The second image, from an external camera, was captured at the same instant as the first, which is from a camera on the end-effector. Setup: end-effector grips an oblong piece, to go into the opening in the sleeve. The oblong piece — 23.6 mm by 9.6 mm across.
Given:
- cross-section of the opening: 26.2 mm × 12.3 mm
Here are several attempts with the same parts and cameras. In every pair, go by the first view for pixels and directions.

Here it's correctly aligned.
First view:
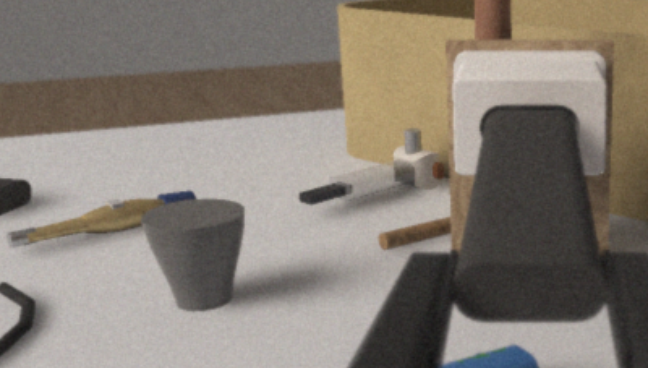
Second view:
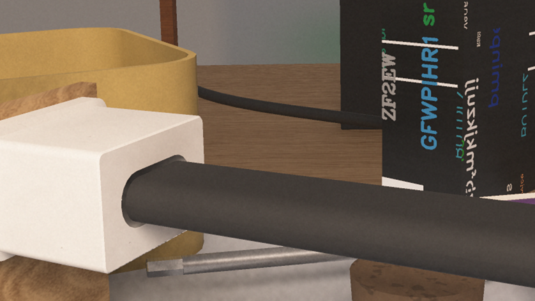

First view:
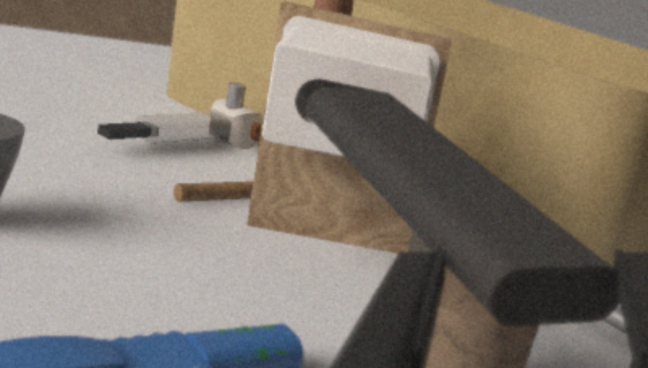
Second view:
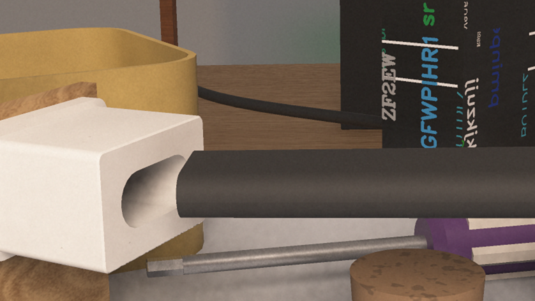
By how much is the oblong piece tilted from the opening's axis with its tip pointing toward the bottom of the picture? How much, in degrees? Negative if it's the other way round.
-4
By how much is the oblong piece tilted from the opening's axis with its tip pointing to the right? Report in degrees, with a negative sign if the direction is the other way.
-20
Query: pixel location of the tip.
(353, 108)

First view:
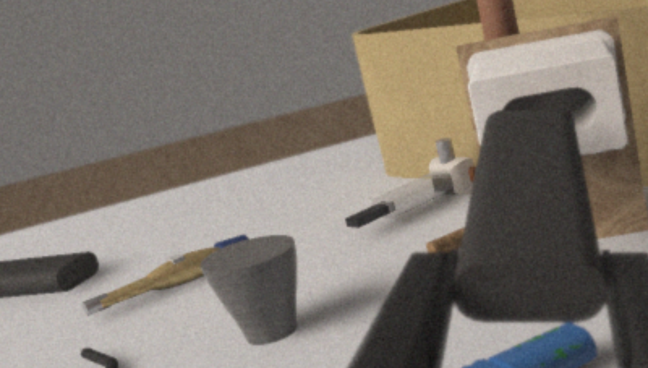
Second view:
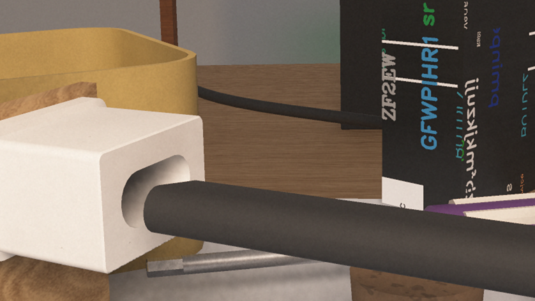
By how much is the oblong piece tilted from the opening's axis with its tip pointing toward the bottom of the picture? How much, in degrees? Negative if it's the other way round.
0
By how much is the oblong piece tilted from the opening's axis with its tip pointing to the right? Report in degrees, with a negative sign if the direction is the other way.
0
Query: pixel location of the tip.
(529, 128)

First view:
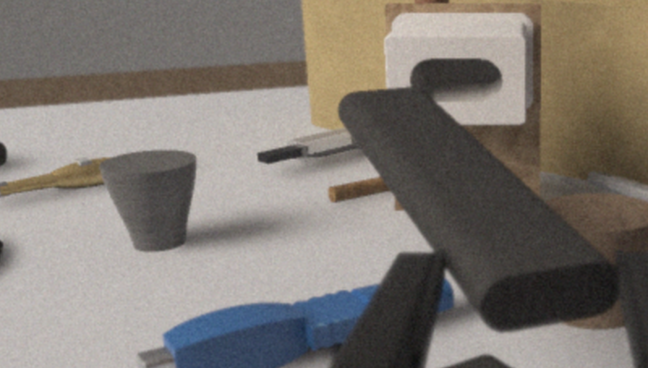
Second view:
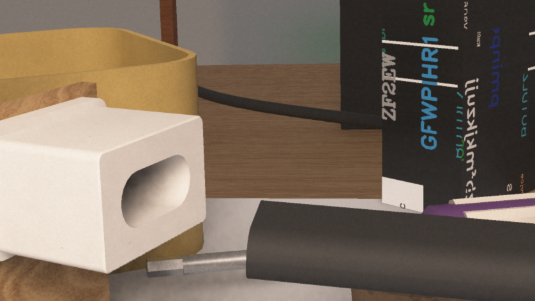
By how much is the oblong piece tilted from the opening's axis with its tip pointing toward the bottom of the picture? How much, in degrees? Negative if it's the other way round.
-4
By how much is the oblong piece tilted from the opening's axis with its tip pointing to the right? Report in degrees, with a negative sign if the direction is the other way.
-21
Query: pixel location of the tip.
(384, 107)

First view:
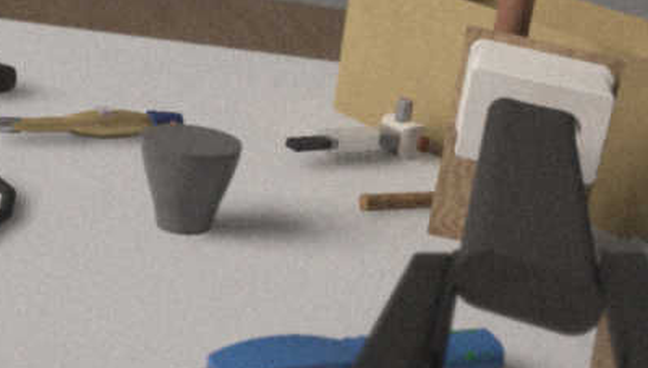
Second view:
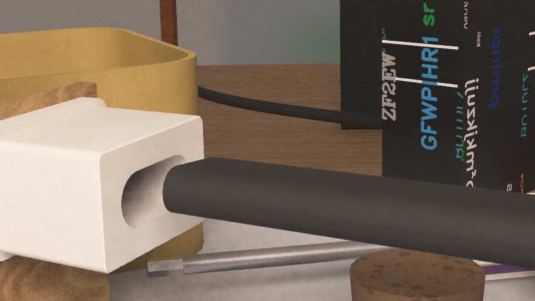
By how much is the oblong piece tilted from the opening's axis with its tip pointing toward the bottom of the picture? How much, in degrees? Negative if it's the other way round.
0
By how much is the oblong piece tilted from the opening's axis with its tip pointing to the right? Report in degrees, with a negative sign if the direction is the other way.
0
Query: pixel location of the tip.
(530, 123)

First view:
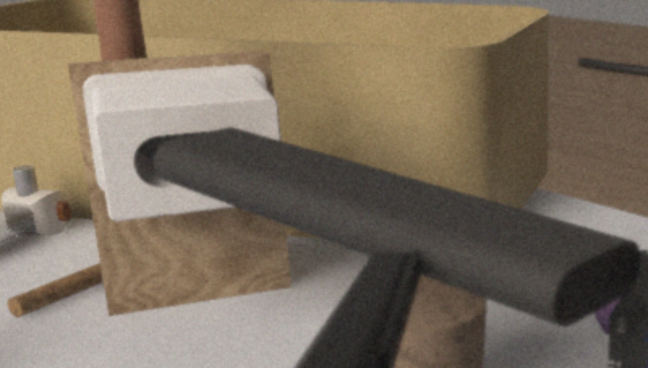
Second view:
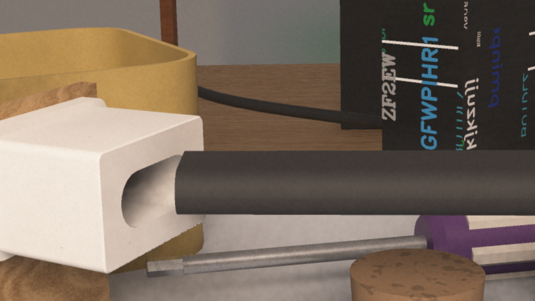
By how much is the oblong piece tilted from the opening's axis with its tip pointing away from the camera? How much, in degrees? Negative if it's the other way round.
-8
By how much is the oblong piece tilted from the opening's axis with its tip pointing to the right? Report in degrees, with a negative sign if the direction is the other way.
-25
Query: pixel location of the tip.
(202, 154)
